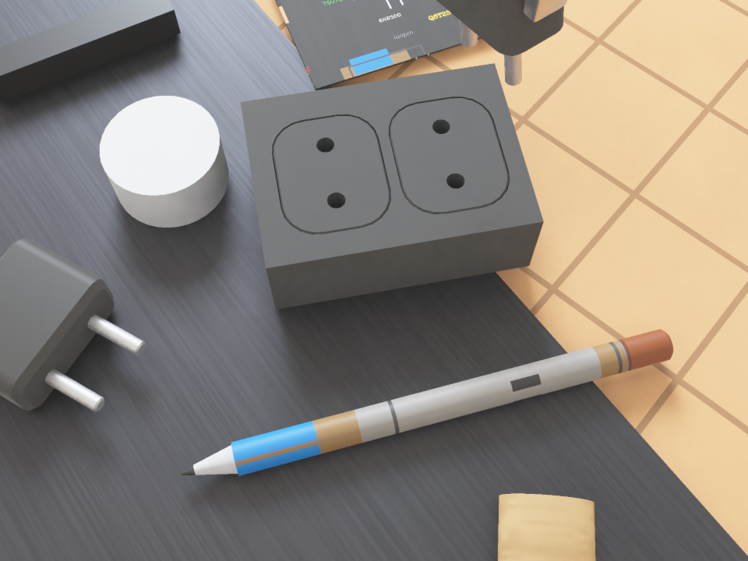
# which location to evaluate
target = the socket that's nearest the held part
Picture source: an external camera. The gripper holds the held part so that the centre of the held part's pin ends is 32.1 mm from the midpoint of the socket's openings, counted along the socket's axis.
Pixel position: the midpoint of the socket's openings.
x=448, y=153
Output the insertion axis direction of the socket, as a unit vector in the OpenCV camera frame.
[0.00, 0.44, 0.90]
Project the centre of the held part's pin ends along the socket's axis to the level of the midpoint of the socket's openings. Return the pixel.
x=478, y=133
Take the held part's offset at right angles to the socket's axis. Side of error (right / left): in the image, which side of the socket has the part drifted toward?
Right
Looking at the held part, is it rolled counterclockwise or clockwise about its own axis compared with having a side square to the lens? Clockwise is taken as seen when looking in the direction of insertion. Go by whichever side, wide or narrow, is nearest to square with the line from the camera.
Counterclockwise
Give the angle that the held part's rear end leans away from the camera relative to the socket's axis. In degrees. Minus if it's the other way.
7
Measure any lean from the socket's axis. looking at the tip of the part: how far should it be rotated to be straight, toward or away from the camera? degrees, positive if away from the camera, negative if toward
+7°
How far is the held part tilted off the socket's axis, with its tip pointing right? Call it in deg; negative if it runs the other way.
10
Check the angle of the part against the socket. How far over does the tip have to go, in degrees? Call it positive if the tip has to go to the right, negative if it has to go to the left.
-10°
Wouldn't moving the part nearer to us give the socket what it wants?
Yes
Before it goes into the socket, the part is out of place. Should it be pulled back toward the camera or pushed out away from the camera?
Pulled back
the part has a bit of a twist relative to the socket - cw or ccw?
ccw
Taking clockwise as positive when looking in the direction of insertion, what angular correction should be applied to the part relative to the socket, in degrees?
23°
